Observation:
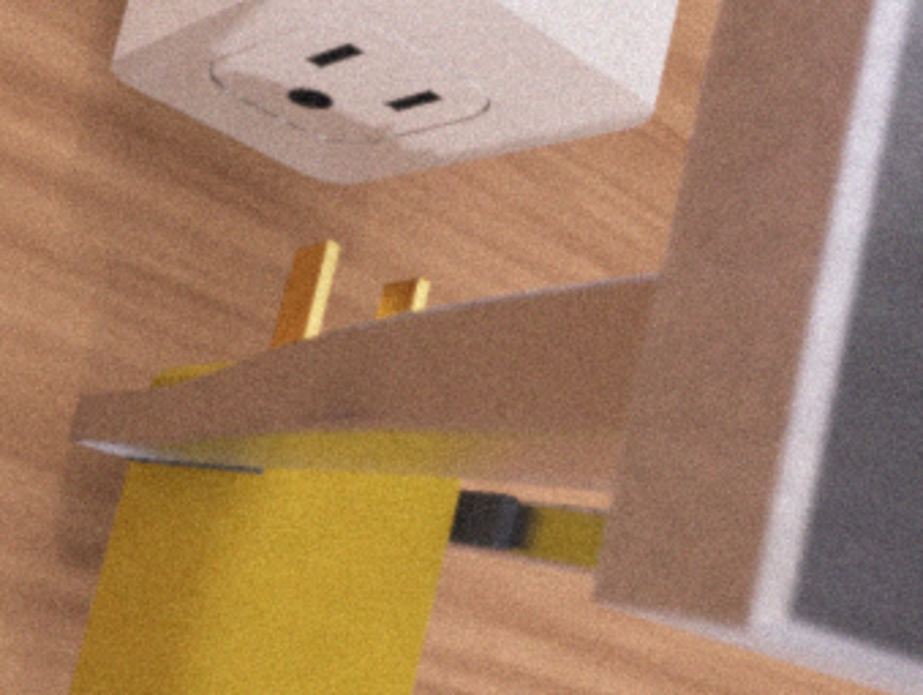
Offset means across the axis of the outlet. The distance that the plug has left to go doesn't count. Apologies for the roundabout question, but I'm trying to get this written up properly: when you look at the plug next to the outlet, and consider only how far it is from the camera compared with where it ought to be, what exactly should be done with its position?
Move it closer to the camera

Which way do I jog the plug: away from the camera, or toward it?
toward

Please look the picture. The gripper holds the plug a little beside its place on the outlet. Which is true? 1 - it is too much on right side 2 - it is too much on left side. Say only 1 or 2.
1

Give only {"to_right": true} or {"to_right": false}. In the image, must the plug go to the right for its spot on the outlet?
{"to_right": false}
